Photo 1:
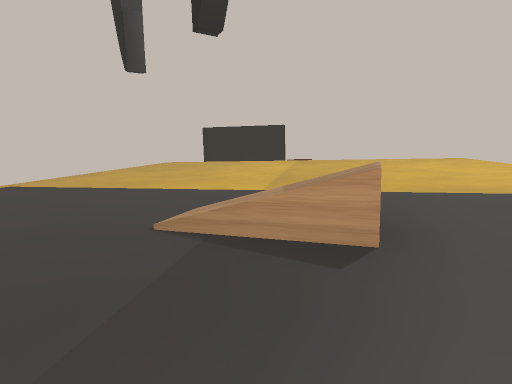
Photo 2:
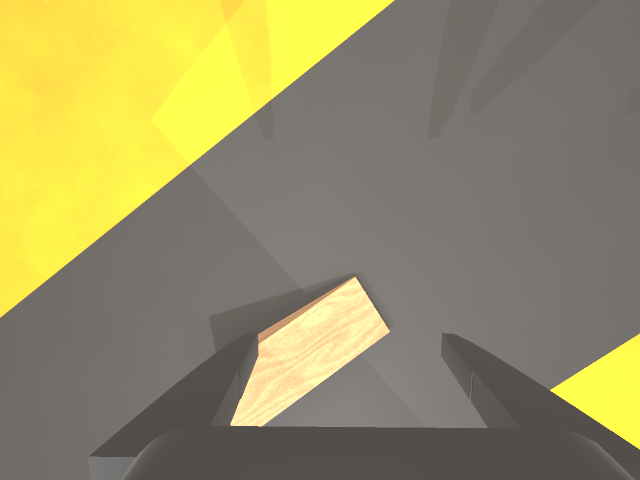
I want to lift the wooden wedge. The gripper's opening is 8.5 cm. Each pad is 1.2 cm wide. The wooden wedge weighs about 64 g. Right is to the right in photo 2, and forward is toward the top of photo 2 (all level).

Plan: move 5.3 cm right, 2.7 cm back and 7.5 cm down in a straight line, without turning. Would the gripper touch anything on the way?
No.
